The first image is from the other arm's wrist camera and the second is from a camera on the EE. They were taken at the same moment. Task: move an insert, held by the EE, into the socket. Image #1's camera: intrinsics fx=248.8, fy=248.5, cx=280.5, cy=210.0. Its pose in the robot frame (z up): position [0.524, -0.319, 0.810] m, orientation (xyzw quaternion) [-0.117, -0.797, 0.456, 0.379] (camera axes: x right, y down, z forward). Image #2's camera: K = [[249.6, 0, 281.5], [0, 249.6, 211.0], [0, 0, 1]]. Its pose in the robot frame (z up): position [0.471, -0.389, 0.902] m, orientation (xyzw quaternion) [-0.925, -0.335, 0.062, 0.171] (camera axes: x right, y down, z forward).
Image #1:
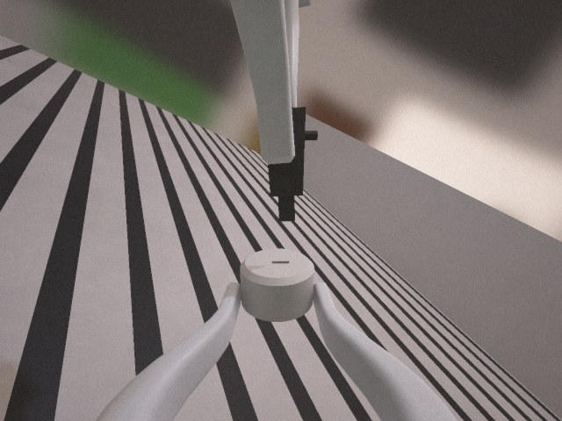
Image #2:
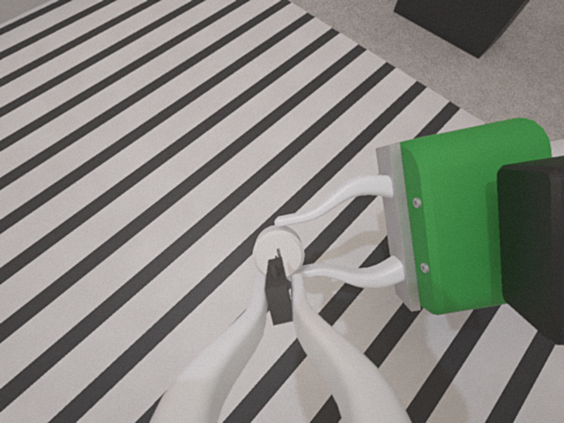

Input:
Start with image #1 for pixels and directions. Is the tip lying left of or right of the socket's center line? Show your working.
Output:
Tip at (286, 221), socket at (280, 262)
Gap along the axis ≈ 16.4 mm
Pushed straight in, it lands at (286, 261)
Its miss has a component of 6.1 px right
Scale that way ≈ 2.58 px/mm
Offset = 6.1 / 2.58 = 2.4 mm
Answer: right
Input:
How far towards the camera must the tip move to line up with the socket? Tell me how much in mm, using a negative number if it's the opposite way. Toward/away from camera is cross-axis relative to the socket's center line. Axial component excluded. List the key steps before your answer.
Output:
Image #1: tip at (286, 221), socket at (280, 262)
Image #2: tip at (277, 261), socket at (279, 254)
Let g be the gap along the axis, d the offset away from image #1's camera, and s the offset to the right in image #1
s ≈ 2.4 mm
In image #1 it looks 15.0 mm out along the axis: 0.9 g + 0.44 d - 0.01 s = 15.0
In image #2 it looks -1.0 mm across the axis (right is positive): -0.99 d - 0.17 s = -1.0
Solving: g = 16.4 mm, d = 0.6 mm
Answer: 0.6
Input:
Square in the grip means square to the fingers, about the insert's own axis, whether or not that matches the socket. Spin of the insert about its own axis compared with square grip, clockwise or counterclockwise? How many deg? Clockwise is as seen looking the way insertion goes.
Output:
counterclockwise, 12 degrees
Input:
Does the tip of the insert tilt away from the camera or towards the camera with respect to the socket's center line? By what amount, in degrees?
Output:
away, 1 degree
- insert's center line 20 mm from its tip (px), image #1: (285, 166)
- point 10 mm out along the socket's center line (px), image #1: (280, 237)
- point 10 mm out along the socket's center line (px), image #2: (279, 260)
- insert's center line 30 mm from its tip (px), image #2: (279, 292)
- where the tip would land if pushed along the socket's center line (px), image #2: (277, 250)
